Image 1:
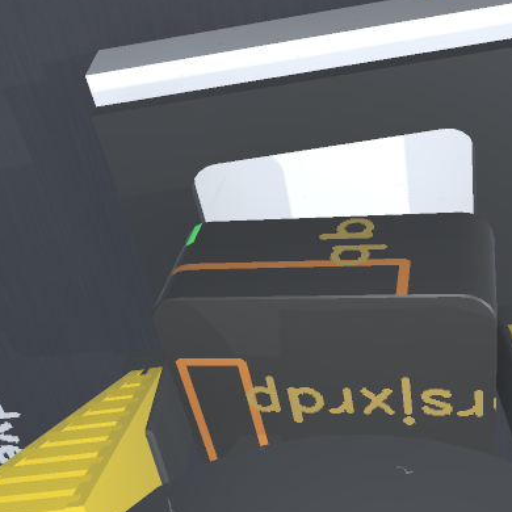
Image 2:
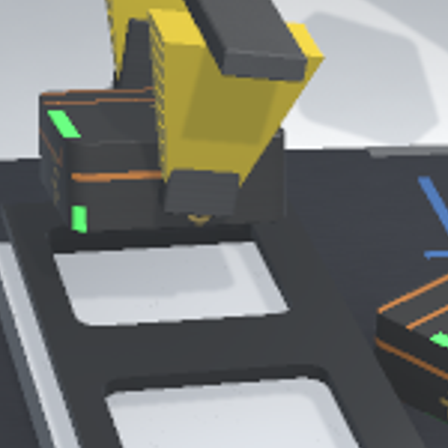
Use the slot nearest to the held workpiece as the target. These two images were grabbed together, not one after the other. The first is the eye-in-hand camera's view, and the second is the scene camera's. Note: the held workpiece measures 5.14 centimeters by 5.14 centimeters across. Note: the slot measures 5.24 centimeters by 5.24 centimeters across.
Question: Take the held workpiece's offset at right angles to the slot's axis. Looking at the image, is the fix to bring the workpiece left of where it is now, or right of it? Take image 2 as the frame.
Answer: The fix is to bring it right.
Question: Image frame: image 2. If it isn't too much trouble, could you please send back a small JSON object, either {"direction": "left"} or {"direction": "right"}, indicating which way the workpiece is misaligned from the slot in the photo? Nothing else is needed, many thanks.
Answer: {"direction": "left"}
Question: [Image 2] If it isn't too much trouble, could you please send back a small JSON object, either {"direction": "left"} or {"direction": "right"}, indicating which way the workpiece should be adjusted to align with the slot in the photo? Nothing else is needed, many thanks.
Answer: {"direction": "right"}
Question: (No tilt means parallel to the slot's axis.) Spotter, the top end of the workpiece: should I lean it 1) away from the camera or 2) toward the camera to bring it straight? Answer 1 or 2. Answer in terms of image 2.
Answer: 2
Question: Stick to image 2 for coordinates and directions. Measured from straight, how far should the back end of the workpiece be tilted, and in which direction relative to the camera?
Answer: 10°, toward the camera
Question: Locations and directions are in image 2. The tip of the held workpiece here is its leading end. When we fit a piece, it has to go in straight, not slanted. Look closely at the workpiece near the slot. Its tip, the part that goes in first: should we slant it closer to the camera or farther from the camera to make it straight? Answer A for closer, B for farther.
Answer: B
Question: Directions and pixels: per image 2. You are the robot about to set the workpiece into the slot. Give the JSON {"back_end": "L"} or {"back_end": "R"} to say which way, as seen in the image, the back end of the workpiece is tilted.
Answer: {"back_end": "L"}
